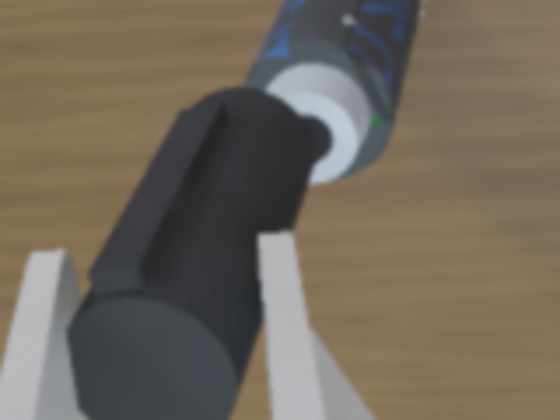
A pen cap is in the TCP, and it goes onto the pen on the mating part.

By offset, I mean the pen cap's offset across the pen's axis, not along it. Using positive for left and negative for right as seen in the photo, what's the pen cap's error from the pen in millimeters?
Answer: +6 mm
